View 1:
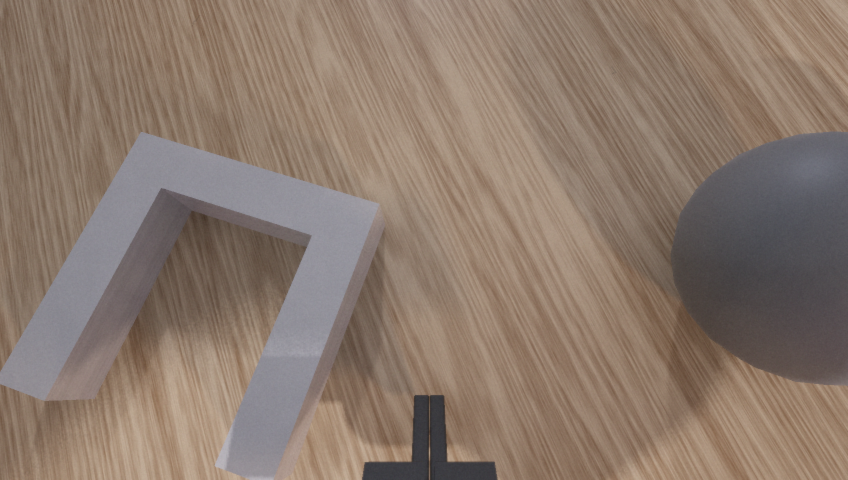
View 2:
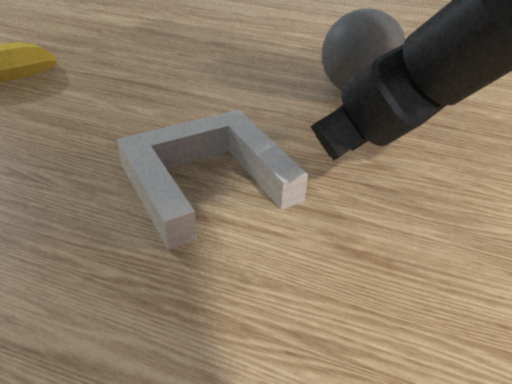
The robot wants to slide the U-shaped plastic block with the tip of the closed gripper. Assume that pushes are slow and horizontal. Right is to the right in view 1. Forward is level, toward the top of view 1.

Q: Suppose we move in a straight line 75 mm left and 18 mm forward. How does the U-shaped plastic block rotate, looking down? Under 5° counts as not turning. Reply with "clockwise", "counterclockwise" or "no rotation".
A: clockwise
